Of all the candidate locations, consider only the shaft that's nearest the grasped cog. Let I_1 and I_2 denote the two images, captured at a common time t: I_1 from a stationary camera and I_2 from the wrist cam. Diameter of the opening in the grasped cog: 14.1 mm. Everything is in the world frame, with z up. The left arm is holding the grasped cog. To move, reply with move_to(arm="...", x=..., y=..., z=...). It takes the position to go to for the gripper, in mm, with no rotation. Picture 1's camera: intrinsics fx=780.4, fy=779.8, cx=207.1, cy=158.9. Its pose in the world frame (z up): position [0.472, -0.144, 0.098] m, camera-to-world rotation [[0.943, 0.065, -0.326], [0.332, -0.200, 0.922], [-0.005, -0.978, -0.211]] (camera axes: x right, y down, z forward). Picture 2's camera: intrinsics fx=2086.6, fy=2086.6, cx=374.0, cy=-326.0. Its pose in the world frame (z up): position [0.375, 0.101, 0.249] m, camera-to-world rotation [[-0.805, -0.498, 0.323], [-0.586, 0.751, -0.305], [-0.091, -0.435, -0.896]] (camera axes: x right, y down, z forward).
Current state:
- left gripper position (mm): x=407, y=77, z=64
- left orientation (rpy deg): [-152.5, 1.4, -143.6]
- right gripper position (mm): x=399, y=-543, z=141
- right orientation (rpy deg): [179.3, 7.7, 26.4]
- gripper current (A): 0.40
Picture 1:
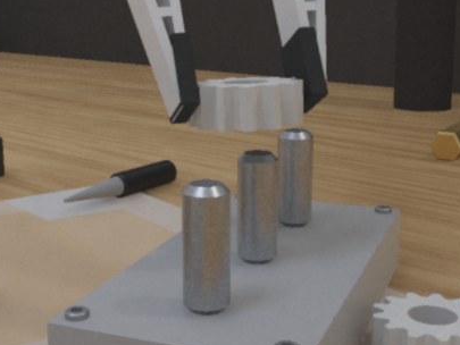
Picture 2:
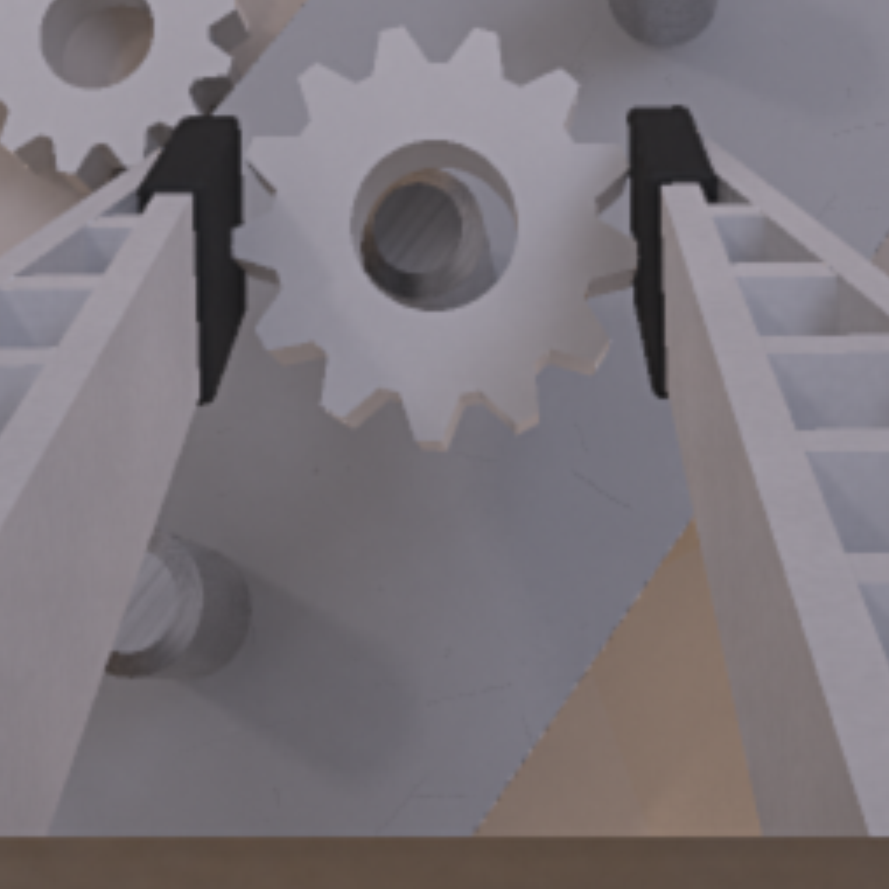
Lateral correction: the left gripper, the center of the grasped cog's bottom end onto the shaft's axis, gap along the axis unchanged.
move_to(arm="left", x=411, y=76, z=64)

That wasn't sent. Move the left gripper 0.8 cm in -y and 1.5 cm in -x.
move_to(arm="left", x=392, y=69, z=64)
